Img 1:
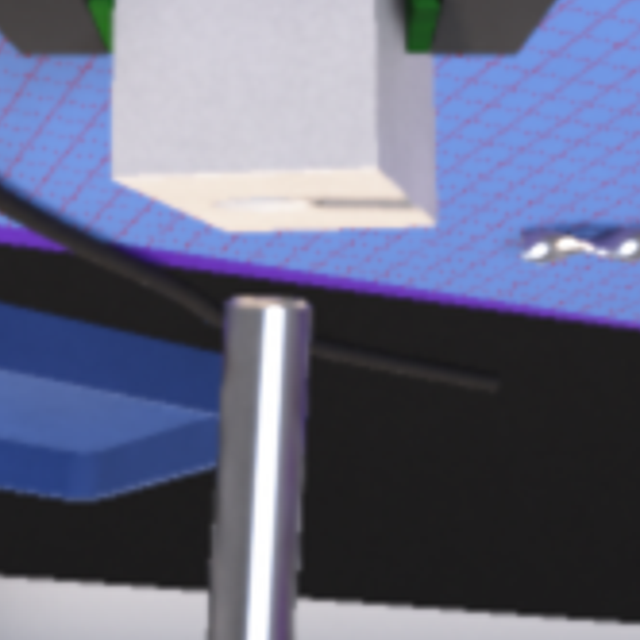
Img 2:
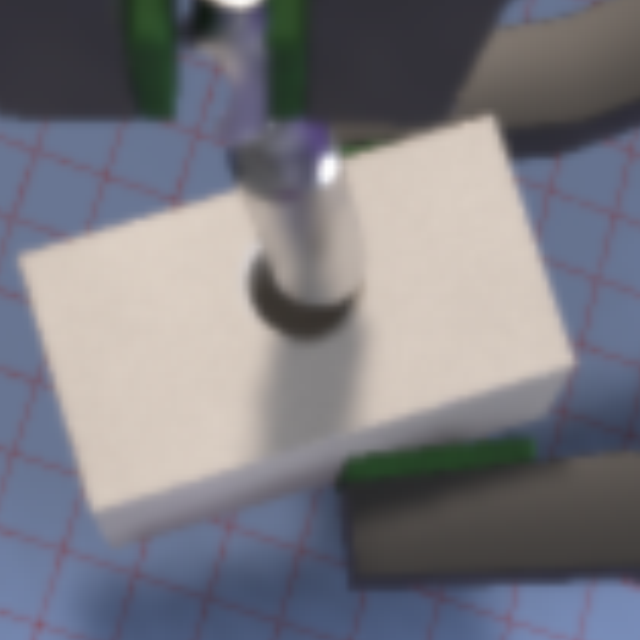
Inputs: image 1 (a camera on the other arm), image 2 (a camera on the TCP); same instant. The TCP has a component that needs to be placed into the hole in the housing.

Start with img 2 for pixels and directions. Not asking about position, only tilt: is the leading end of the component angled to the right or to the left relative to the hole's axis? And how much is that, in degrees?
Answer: Right, 5.8°
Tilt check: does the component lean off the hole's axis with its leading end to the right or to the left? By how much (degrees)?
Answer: Right, 5.8°
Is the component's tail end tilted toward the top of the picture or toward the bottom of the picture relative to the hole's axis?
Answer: Up
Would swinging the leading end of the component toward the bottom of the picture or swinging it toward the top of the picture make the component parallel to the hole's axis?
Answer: Up
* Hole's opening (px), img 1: [267, 204]
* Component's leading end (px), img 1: [268, 297]
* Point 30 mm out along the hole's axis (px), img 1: [268, 523]
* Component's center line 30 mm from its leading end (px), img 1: [251, 621]
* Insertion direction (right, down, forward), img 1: [-0.01, -0.98, 0.21]
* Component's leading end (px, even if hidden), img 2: [320, 260]
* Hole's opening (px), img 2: [301, 282]
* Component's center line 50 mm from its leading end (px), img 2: [255, 75]
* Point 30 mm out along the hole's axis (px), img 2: [304, 205]
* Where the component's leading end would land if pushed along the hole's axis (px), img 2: [319, 281]
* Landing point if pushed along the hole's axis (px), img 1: [268, 202]
